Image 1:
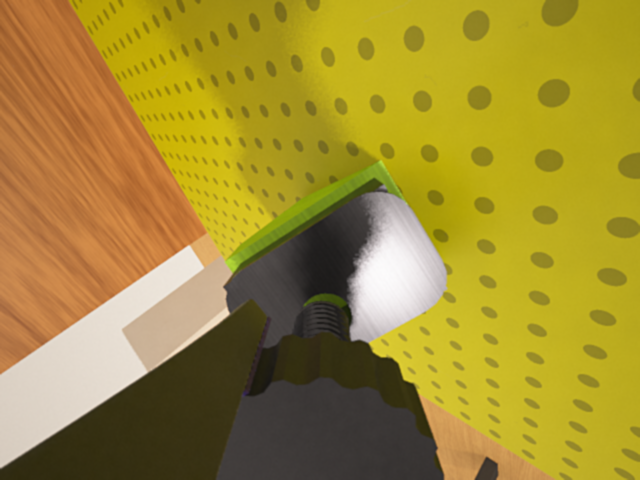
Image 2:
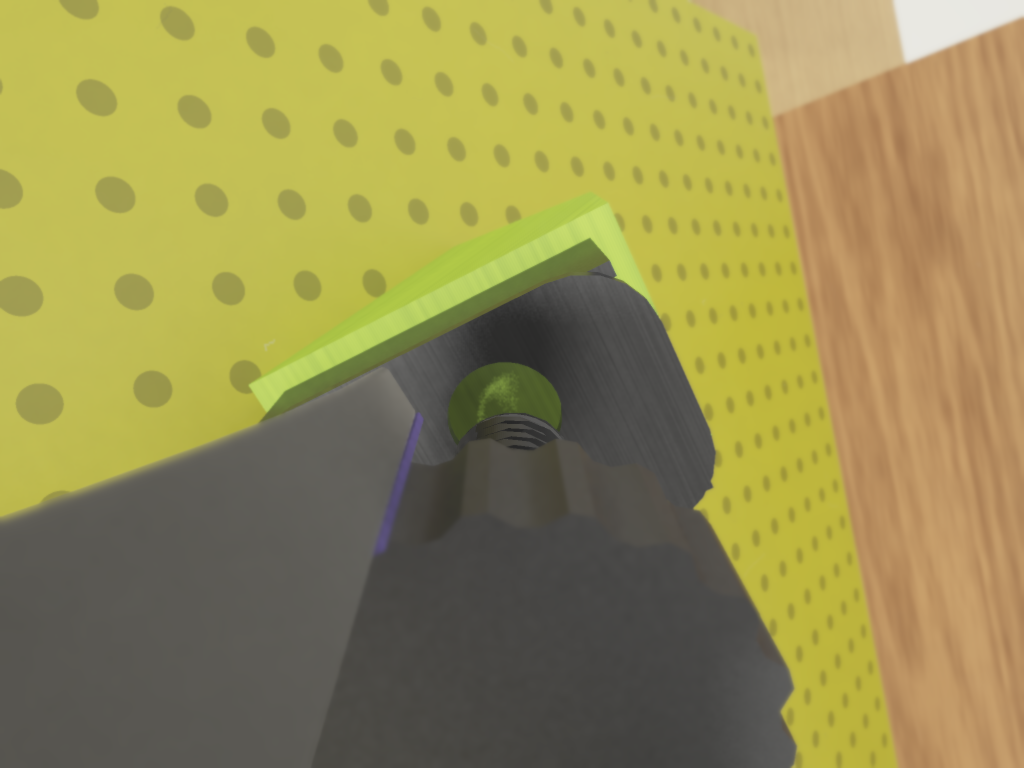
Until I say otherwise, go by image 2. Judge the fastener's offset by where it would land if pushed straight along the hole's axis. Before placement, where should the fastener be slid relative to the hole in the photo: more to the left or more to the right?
It should be slid more to the left.
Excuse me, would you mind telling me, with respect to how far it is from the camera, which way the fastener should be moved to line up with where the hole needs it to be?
Nearer the camera
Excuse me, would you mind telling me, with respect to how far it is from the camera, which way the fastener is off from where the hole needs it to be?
Too far from the camera
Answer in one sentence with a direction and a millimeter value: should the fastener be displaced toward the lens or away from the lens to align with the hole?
It should be displaced 4 mm toward the lens.
